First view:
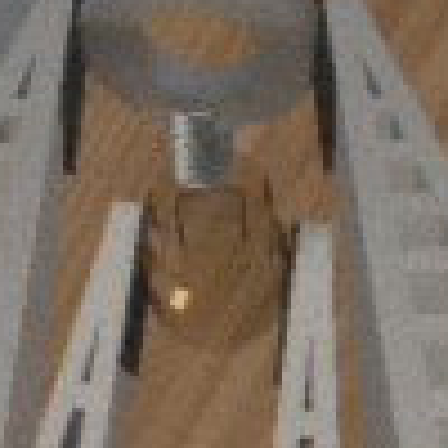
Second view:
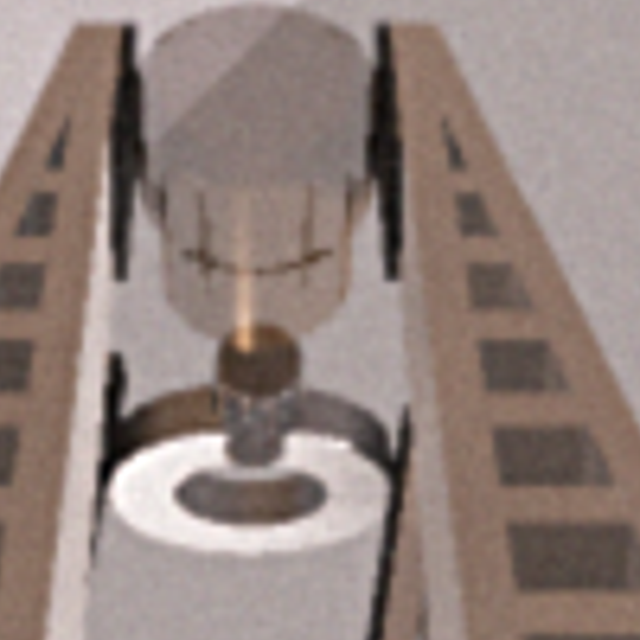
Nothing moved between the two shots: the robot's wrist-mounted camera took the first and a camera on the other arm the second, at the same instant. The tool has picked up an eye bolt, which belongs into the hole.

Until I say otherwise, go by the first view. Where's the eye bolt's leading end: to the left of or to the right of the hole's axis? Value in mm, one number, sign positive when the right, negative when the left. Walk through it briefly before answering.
Leading end at (199, 163), hole at (209, 200)
Gap along the axis ≈ 10.8 mm
Pushed straight in, it lands at (204, 210)
Its miss has a component of 6.1 px to the left
Scale that way ≈ 8.06 px/mm
Offset = 6.1 / 8.06 = 0.8 mm
Final answer: -0.8
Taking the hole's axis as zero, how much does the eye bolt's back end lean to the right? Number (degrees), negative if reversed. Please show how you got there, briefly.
Leading end at (199, 163)
20 mm back along its center line: (198, 47)
If it were straight, that would be at (187, 63)
The difference has a component of 12.7 px to the right
At about 9.08 px/mm, that's 12.7 / 9.08 = 1.4 mm
Its back end leans asin(1.4 / 20) = 4° that way, so its leading end points to the left
Final answer: +4
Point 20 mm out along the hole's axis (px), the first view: (199, 108)
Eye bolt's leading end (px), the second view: (260, 360)
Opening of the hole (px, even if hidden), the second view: (255, 268)
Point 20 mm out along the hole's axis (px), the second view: (255, 405)
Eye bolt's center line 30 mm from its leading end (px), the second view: (247, 509)
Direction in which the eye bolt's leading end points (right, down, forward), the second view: [0.04, -0.64, -0.77]
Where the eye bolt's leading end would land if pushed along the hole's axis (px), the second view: (260, 284)
